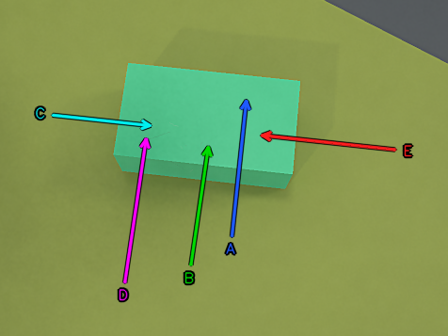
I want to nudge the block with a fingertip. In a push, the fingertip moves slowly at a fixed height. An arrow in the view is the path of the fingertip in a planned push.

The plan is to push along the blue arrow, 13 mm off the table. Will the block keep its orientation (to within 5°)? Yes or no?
No
